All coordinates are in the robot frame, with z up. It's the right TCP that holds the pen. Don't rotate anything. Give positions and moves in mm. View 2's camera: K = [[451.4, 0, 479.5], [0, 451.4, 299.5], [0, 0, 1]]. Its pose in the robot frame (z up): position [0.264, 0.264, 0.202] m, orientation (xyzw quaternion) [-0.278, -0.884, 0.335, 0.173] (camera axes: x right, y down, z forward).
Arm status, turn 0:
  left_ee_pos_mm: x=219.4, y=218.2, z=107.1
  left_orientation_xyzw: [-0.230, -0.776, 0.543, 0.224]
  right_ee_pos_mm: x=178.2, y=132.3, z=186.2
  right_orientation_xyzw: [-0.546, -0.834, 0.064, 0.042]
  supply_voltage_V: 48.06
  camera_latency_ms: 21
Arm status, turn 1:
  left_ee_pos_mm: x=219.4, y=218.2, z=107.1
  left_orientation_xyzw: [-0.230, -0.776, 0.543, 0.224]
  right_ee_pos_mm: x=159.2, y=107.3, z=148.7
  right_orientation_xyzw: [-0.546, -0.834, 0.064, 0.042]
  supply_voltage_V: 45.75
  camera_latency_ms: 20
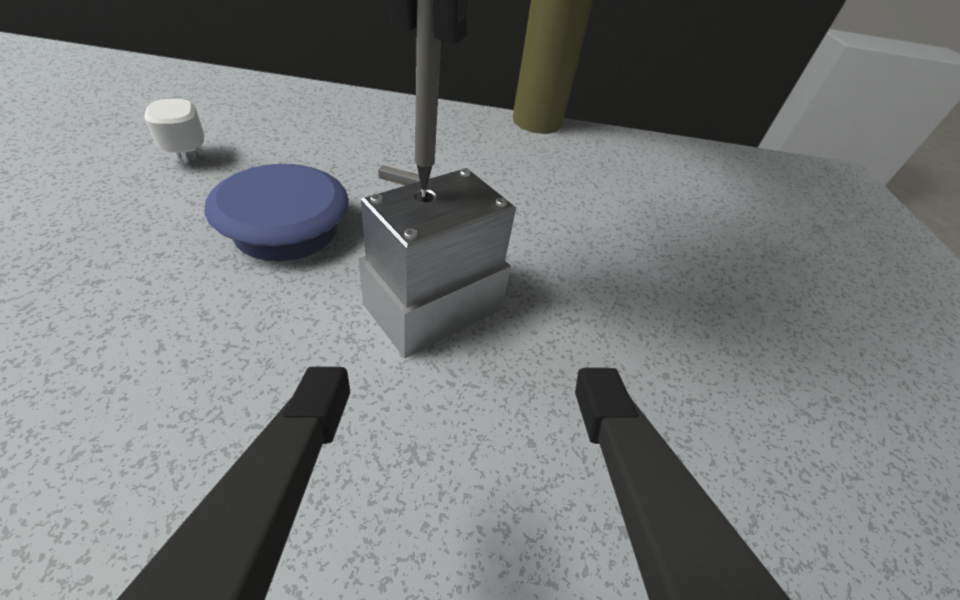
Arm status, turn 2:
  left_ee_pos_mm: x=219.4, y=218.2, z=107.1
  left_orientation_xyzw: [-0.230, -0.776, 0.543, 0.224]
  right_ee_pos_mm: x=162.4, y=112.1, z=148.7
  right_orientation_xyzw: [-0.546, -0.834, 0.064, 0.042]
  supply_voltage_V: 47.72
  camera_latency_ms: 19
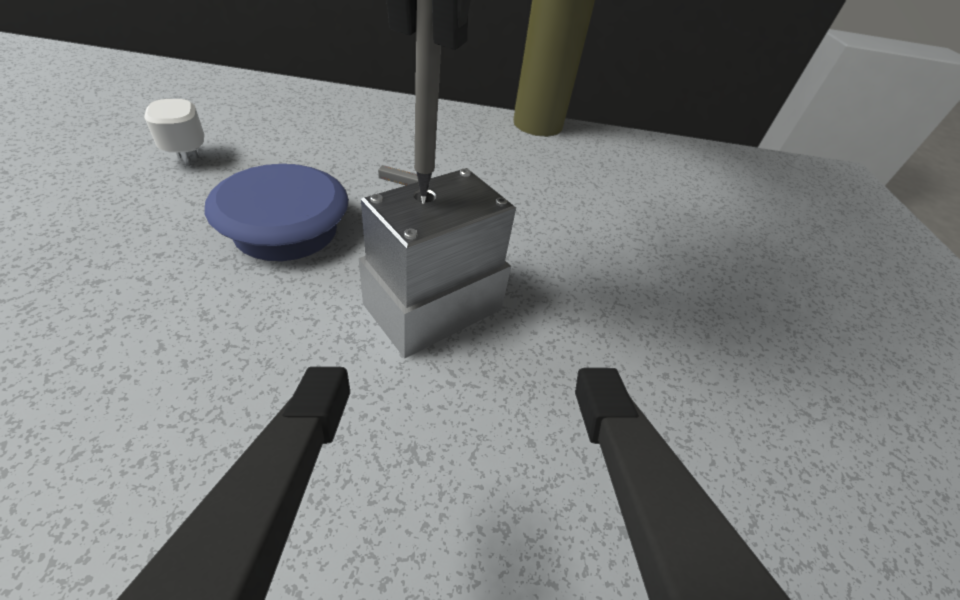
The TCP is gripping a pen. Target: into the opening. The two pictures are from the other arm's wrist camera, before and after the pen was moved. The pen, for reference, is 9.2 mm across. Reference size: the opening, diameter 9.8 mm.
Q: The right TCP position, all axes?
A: x=162.4, y=112.1, z=148.7
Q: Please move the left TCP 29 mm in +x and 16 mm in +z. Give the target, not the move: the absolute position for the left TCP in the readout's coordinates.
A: x=248.4, y=218.2, z=123.1
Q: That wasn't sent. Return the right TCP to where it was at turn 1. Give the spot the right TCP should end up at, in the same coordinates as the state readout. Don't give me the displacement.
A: x=159.2, y=107.3, z=148.7
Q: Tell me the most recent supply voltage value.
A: 47.72 V
